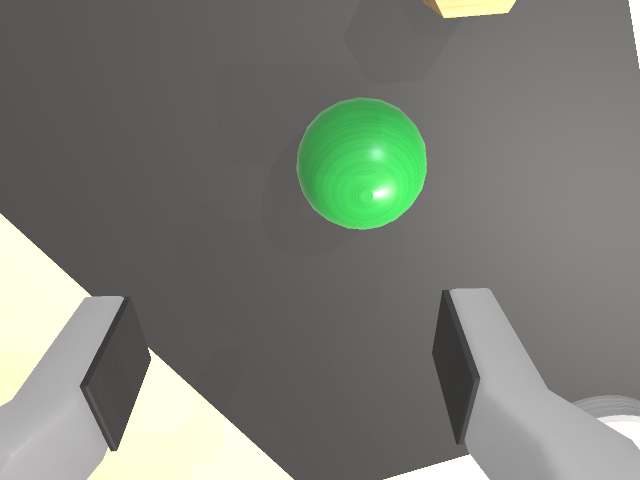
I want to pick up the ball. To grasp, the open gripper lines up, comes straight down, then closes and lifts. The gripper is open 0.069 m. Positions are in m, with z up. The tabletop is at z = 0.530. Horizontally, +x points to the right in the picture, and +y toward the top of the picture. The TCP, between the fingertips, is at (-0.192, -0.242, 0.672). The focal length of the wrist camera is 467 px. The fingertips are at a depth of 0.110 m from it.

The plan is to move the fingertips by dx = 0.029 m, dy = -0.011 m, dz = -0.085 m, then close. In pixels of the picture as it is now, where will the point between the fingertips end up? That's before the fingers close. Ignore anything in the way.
(372, 192)

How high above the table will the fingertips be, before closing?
0.057 m

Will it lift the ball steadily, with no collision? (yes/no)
no

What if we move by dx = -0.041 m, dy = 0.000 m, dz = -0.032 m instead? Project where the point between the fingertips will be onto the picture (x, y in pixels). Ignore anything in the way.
(155, 246)

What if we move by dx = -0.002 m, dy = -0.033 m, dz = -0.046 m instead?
(292, 300)
